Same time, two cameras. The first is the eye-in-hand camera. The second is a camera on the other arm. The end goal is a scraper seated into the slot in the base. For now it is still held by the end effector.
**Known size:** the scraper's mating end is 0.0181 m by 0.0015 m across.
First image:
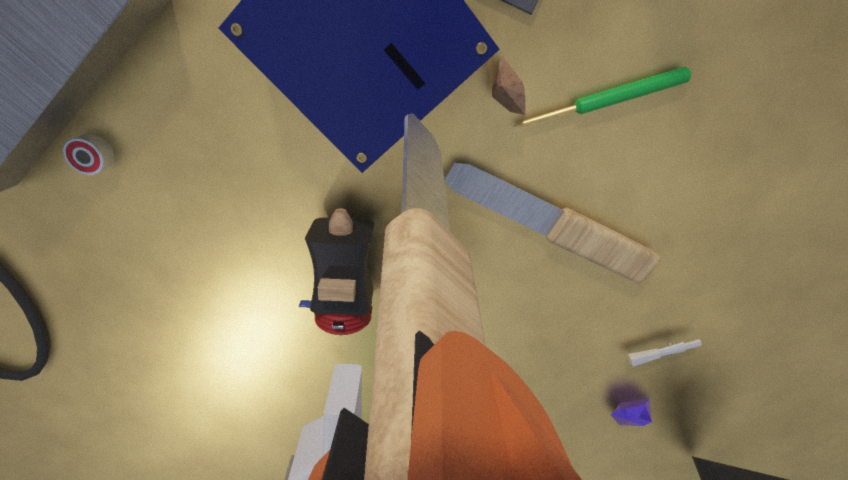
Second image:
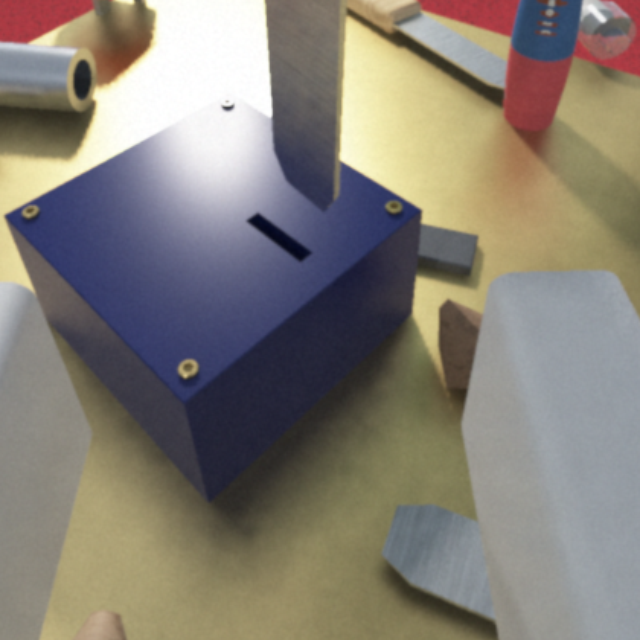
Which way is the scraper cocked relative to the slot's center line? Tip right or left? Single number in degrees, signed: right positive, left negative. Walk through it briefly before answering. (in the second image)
Tip at (305, 195)
30 mm back along its center line: (304, 96)
If it were straight, that would be at (301, 79)
The difference has a component of 1.7 px right
At about 5.37 px/mm, that's 1.7 / 5.37 = 0.3 mm
Its tail end leans asin(0.3 / 30) = 1° that way, so its tip points left
Answer: -1
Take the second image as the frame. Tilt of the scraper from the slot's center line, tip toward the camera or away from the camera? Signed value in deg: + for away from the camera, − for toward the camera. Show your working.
If it were straight, the scraper would be seen about 47° from end-on
It's seen about 37° from end-on
Its tail end leans 47 - 37 = 10° toward the camera, so its tip points away from the camera
Answer: 10
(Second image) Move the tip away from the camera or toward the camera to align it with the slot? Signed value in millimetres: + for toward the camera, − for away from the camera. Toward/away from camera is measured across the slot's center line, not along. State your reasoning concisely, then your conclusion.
Tip at (305, 195), slot at (278, 236)
Gap along the axis ≈ 30.1 mm
Pushed straight in, it lands at (309, 286)
Its miss has a component of 52.4 px toward the camera
Scale that way ≈ 3.03 px/mm
Offset = 52.4 / 3.03 = 17.3 mm
Answer: -17.3
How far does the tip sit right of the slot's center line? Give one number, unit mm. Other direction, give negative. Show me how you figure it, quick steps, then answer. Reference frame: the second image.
Tip at (305, 195), slot at (278, 236)
Gap along the axis ≈ 30.1 mm
Pushed straight in, it lands at (309, 286)
Its miss has a component of 28.1 px right
Scale that way ≈ 4.01 px/mm
Offset = 28.1 / 4.01 = 7.0 mm
Answer: 7.0
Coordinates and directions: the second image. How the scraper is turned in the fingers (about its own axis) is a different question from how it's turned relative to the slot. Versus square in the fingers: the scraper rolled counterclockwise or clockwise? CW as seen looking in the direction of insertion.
Clockwise
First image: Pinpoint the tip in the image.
(422, 125)
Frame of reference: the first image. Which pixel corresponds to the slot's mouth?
(404, 67)
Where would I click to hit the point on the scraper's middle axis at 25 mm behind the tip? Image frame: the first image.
(424, 155)
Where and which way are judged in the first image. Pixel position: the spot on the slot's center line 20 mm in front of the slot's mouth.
(403, 72)
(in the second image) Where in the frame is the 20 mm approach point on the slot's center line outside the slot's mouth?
(273, 178)
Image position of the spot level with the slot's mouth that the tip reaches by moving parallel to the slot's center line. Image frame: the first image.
(422, 109)
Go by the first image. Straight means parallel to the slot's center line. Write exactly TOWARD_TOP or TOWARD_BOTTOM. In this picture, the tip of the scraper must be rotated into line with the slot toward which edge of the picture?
TOWARD_BOTTOM
